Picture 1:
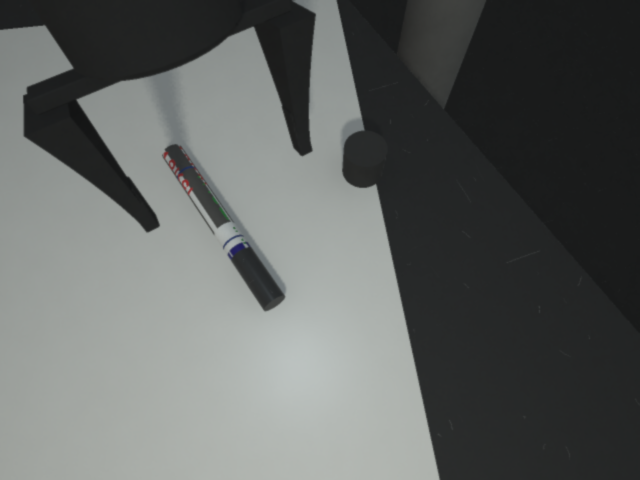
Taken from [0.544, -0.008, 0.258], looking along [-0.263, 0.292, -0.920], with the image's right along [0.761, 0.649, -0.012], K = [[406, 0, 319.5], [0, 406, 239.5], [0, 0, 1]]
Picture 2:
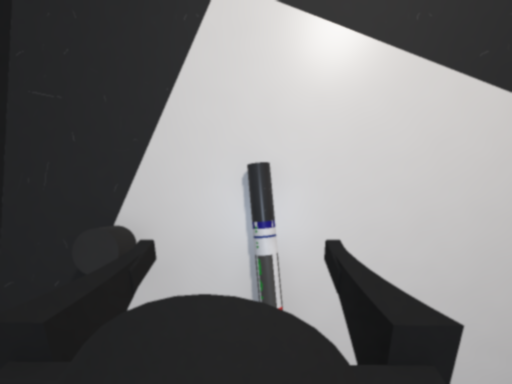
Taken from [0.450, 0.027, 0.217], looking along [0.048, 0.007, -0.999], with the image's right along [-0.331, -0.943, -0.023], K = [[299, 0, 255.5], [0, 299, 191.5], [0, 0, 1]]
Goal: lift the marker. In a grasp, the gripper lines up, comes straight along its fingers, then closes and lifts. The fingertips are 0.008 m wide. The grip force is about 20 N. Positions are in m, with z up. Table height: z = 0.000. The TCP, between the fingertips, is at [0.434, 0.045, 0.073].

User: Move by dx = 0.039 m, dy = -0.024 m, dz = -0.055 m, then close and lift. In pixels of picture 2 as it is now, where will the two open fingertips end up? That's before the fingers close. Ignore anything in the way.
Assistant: [200, 171] and [321, 170]

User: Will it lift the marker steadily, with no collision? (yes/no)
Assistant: no

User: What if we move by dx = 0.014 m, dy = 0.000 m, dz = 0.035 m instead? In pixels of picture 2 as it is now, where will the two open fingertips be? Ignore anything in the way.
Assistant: [110, 228] and [331, 228]

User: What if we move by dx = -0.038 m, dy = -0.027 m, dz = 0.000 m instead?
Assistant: [233, 307] and [405, 308]

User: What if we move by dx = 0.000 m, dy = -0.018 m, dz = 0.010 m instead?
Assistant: [185, 239] and [367, 239]

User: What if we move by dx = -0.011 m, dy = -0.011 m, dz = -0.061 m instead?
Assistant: [208, 246] and [327, 246]
